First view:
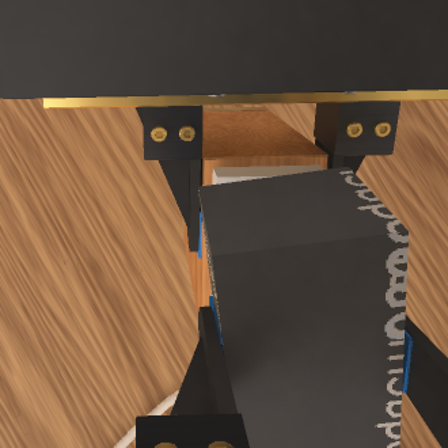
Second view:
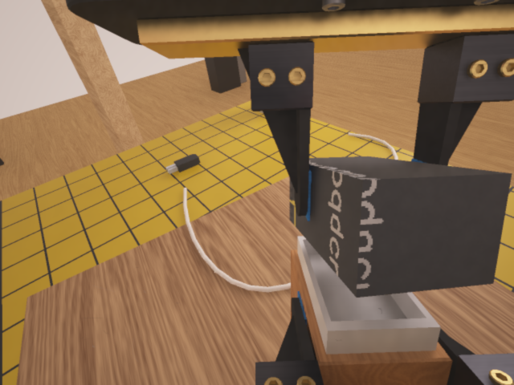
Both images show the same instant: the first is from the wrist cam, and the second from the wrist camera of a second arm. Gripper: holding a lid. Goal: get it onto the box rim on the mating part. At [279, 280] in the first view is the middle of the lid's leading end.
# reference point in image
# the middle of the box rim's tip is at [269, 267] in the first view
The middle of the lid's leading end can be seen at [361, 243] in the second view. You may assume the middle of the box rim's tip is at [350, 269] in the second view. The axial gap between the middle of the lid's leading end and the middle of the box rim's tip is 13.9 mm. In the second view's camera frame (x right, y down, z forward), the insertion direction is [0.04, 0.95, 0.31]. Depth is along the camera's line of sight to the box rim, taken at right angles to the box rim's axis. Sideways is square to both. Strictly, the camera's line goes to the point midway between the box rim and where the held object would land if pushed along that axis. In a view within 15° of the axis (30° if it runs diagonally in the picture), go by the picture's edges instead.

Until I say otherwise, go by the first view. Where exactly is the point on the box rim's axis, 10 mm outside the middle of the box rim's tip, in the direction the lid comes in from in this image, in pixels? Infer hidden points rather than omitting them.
[279, 287]
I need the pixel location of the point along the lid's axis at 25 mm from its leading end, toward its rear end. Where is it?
[310, 358]
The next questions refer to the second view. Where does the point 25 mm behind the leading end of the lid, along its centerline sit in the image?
[365, 171]
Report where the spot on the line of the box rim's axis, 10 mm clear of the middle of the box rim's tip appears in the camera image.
[352, 246]
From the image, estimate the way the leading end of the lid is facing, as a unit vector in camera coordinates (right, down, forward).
[0.02, 0.98, 0.20]
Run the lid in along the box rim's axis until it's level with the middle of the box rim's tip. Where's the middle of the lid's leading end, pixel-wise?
[358, 277]
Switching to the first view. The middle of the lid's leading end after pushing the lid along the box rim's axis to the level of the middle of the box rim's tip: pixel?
[265, 253]
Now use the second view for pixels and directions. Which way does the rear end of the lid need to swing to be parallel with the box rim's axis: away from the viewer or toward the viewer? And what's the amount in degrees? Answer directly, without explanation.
toward, 7°
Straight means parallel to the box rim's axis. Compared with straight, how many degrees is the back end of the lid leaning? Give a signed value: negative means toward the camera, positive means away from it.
+7°
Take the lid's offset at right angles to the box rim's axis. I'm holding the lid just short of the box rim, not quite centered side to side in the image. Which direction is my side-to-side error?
Rightward.
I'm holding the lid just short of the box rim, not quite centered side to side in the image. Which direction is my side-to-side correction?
Leftward.
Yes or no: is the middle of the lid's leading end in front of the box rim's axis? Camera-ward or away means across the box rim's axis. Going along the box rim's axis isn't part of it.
yes
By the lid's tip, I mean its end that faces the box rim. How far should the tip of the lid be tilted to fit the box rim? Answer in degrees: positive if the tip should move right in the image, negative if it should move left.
-2°
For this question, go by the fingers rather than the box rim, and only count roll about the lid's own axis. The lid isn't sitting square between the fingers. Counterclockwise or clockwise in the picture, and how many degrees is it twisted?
Counterclockwise, 8°
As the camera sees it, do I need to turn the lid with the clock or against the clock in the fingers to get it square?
with
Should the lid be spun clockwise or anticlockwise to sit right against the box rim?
clockwise
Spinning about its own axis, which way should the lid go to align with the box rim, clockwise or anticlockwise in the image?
It should go clockwise.
